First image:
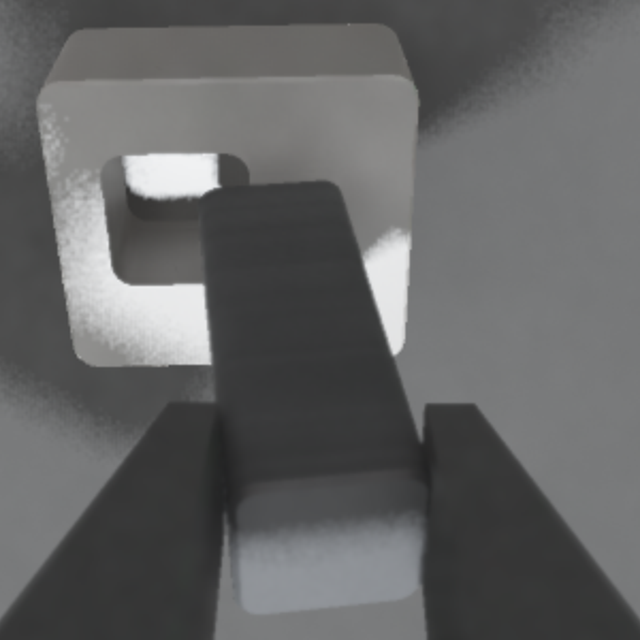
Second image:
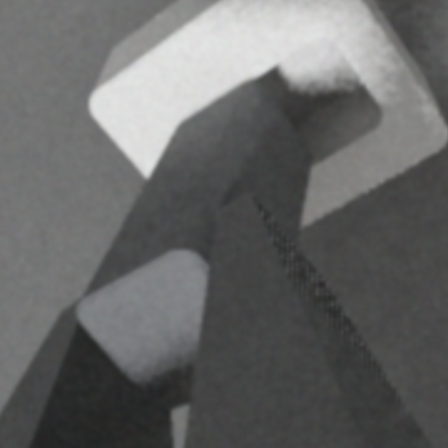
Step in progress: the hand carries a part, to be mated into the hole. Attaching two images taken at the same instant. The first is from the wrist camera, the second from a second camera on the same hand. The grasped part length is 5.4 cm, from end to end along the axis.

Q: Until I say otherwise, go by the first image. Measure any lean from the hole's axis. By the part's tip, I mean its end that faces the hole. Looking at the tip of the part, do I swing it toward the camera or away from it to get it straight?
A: Away
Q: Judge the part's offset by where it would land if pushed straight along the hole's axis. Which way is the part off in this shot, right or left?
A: It's off to the right.
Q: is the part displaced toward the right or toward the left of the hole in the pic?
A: toward the right
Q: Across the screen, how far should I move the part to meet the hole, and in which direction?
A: 12.8 mm to the left
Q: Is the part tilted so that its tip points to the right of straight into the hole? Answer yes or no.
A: no
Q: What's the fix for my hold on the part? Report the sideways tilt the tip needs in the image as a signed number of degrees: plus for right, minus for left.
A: 6°
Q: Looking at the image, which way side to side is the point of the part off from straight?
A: Left
